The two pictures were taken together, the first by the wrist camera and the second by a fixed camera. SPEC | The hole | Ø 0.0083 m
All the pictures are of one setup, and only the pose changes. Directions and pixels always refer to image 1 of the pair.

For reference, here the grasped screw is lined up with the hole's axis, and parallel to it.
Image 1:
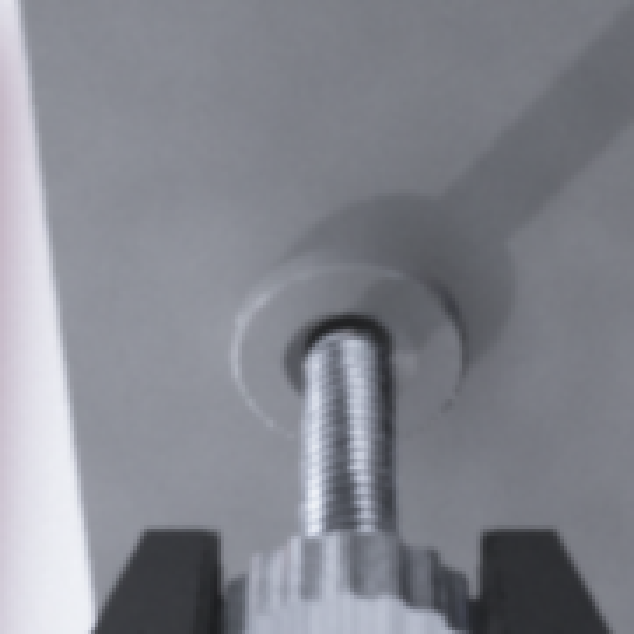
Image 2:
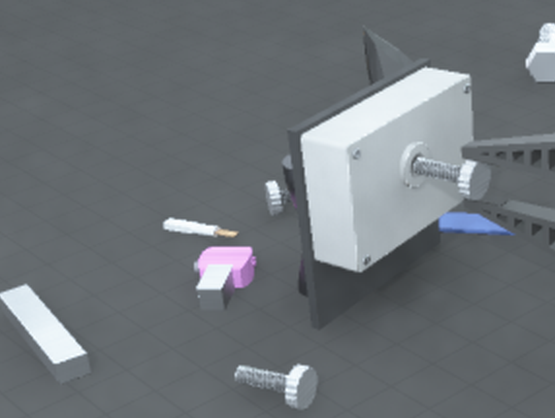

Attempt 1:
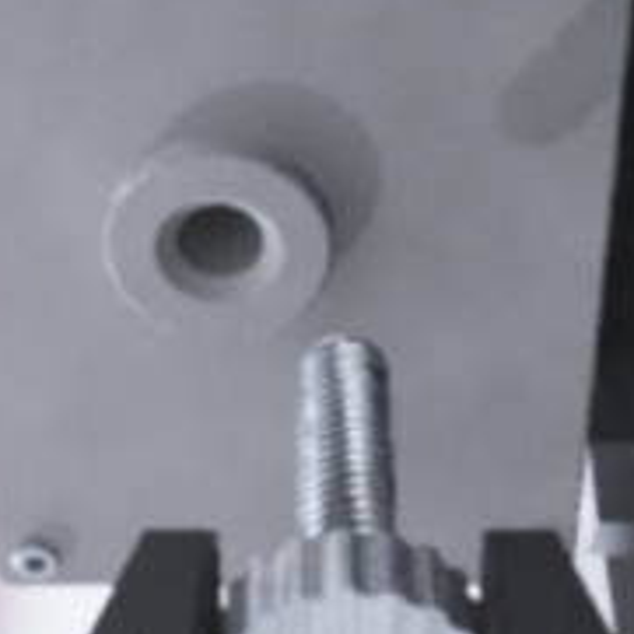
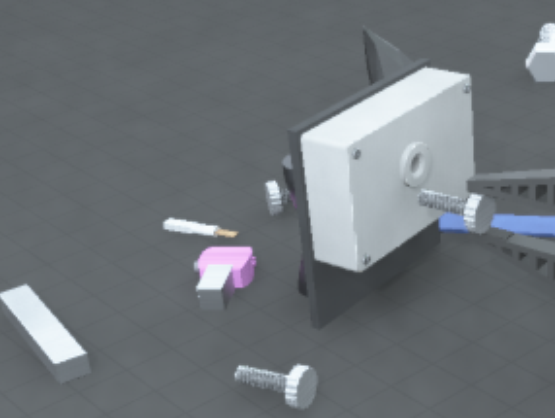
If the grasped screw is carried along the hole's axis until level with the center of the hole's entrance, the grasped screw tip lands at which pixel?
(344, 318)
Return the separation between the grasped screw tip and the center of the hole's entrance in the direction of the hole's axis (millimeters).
7.1 mm
